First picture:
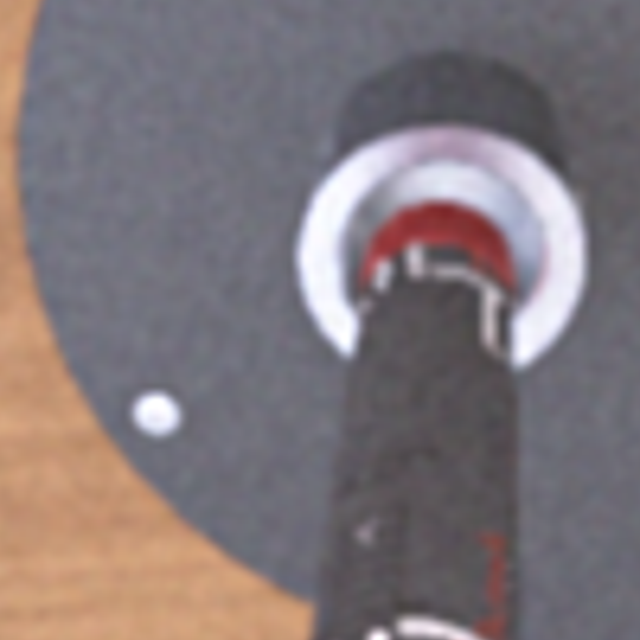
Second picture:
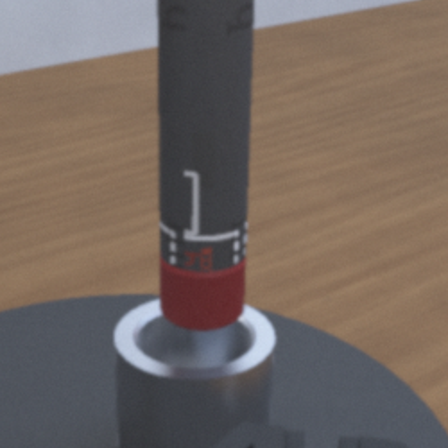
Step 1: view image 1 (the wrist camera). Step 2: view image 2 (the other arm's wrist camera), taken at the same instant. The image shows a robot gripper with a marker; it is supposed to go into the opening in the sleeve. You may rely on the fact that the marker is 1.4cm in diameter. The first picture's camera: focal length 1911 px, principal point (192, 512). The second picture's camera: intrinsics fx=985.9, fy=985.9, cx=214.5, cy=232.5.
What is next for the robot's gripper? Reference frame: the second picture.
It's lined up and straight, so guide it straight in.
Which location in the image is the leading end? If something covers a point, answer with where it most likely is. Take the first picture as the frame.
(439, 263)
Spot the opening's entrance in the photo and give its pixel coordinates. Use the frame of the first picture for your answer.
(441, 262)
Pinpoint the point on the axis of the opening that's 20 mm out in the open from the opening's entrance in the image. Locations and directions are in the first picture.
(435, 353)
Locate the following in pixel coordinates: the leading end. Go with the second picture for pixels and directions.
(202, 312)
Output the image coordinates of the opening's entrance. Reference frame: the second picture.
(194, 334)
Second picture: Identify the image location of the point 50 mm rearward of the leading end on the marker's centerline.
(205, 11)
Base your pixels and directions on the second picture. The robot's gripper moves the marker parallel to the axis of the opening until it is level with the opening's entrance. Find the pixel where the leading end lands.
(201, 339)
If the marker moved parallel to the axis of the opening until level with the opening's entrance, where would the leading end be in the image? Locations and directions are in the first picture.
(440, 241)
